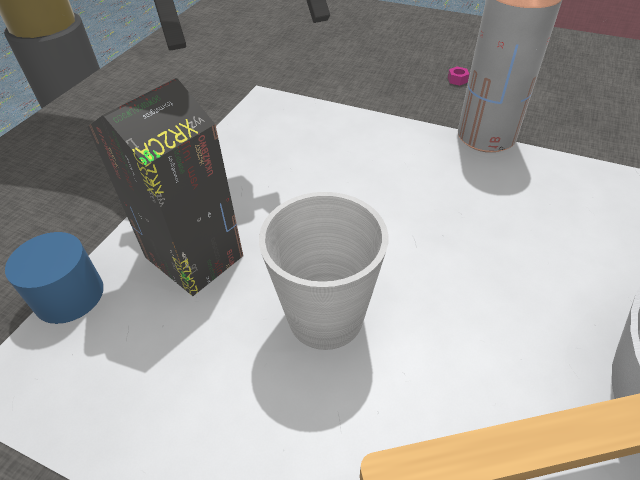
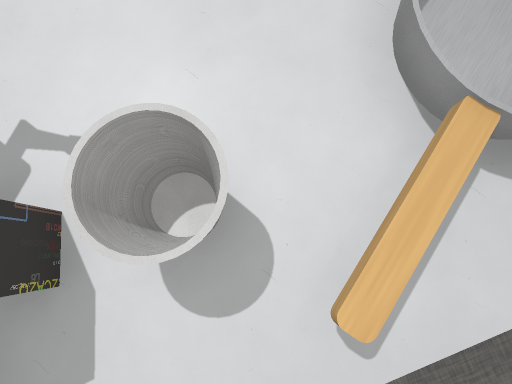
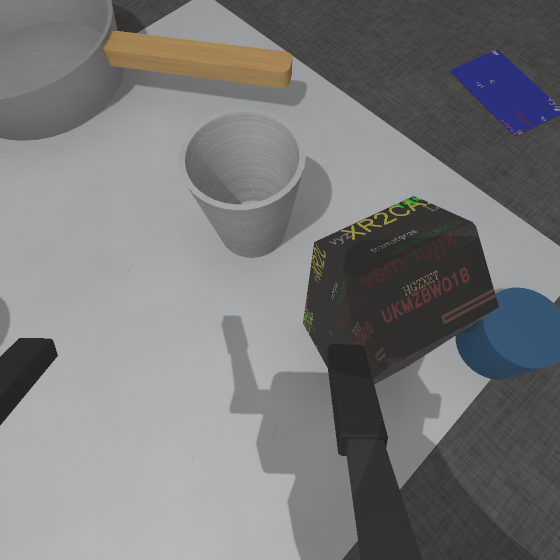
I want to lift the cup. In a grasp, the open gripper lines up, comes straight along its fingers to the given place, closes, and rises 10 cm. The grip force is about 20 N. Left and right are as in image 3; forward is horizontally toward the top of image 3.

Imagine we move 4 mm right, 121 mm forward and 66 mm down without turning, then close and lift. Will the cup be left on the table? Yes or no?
No

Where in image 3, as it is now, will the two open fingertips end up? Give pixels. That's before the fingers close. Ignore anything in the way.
(170, 164) and (313, 165)
